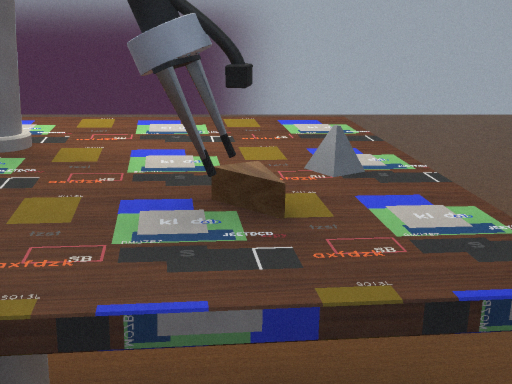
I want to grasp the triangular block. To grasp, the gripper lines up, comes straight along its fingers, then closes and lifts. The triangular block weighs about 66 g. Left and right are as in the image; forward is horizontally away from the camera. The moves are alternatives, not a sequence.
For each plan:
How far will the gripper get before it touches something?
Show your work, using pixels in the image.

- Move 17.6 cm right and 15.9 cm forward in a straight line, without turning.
Path of the gripper's tip: [223, 165] to [361, 140]
Height above the table: 3.8 cm to 3.8 cm
After 2.7 cm, a finger hits the triangular block at [231, 171].
Answer: About 2.7 cm

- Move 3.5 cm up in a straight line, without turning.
Path of the gripper's tip: [223, 165] to [223, 133]
Height above the table: 3.8 cm to 7.3 cm
Nothing is in the way.
Answer: All the way

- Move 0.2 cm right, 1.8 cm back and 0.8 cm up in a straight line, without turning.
Path of the gripper's tip: [223, 165] to [224, 162]
Height above the table: 3.8 cm to 4.5 cm
Nothing is in the way.
Answer: All the way

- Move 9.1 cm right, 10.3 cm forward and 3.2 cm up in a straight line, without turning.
Path of the gripper's tip: [223, 165] to [301, 122]
Height above the table: 3.8 cm to 7.0 cm
Nothing is in the way.
Answer: All the way
